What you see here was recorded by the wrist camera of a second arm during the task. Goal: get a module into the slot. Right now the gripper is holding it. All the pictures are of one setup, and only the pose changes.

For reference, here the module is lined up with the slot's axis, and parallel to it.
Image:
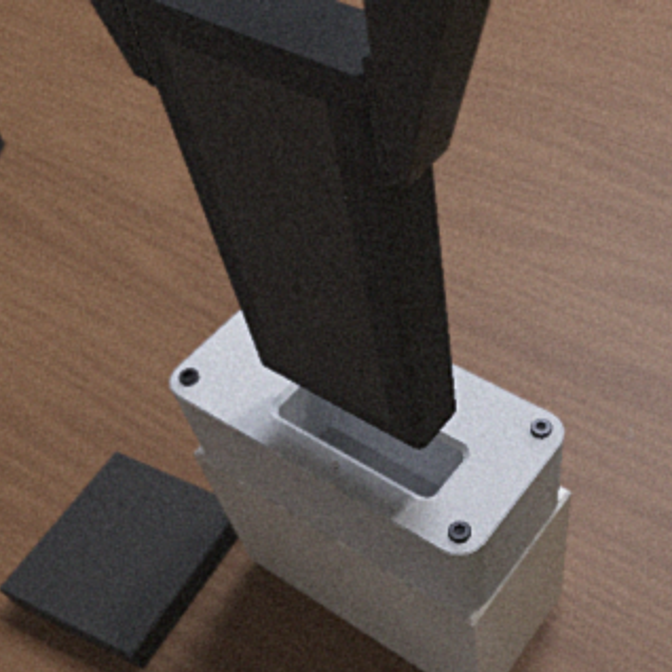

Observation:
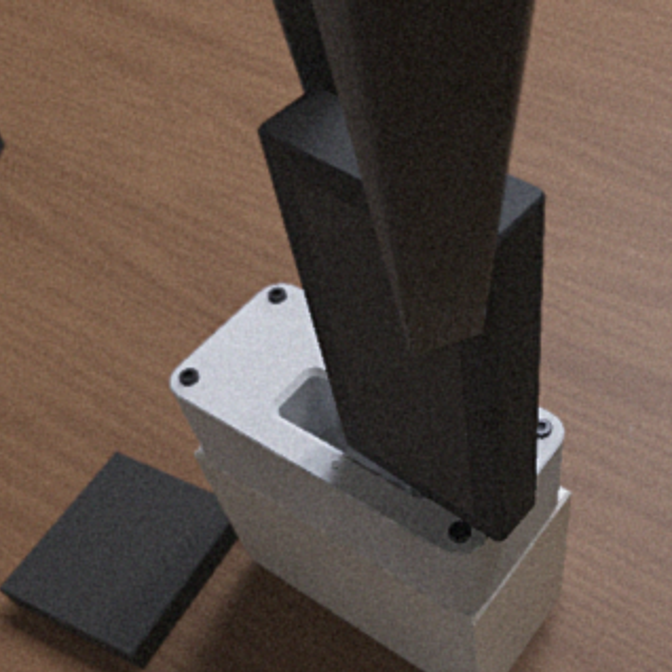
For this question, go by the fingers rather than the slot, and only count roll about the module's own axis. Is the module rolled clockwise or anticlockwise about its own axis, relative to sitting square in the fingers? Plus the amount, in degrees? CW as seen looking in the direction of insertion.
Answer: anticlockwise, 32°

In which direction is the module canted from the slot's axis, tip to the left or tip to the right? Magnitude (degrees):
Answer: 0°

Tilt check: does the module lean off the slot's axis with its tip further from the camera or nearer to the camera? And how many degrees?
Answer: 0°

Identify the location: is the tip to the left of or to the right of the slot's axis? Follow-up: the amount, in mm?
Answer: right, 14 mm

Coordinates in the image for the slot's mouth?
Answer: (367, 429)

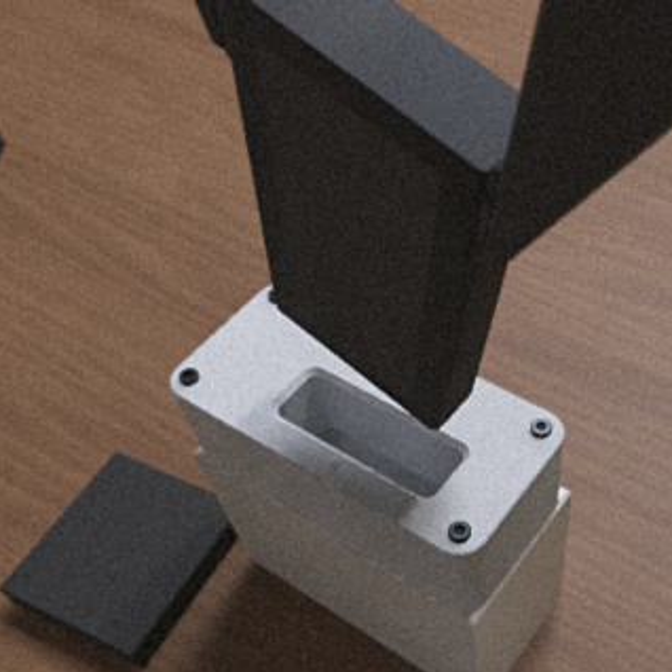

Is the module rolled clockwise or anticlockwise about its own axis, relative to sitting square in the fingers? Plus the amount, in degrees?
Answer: anticlockwise, 3°

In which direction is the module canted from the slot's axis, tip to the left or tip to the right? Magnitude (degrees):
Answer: left, 6°

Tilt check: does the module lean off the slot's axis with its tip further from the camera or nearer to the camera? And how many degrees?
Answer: further, 16°

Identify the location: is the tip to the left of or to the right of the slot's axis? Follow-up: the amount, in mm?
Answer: right, 5 mm

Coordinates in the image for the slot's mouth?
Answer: (367, 429)
